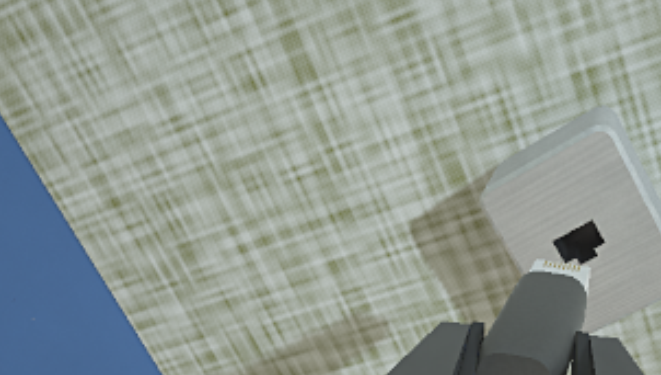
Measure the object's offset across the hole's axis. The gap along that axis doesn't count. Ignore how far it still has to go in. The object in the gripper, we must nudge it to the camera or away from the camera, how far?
Away from the camera, 4 mm.

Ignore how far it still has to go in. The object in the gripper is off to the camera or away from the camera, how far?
To the camera, 4 mm.

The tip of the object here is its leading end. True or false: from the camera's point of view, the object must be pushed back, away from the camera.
True

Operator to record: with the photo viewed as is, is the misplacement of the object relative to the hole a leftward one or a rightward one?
Leftward

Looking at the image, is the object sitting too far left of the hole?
Yes

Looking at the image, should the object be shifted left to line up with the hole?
No

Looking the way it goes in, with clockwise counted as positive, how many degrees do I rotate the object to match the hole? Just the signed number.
-35

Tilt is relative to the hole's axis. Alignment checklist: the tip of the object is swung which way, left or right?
right
